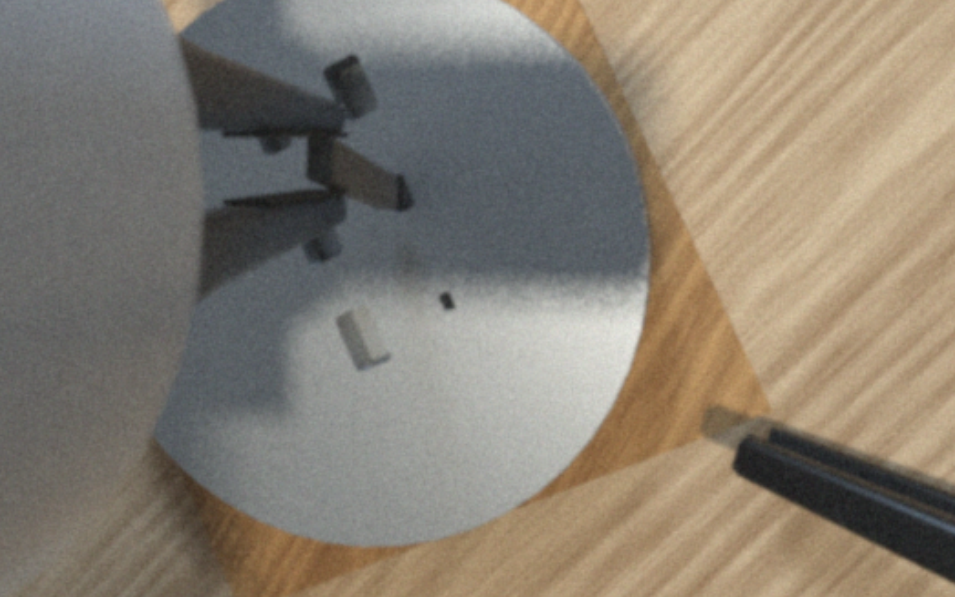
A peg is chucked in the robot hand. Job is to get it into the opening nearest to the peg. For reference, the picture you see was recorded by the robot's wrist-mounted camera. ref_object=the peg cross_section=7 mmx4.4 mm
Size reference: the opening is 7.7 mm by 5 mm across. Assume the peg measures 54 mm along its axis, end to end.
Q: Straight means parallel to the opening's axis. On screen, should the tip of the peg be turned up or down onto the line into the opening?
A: up

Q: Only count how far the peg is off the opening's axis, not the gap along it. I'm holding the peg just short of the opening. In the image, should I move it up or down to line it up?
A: down

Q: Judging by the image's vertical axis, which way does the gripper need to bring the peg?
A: Down

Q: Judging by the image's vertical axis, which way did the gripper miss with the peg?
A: Up

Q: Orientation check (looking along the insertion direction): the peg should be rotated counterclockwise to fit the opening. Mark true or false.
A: True

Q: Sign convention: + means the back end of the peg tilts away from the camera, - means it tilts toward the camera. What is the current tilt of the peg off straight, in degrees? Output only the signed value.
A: -5.6
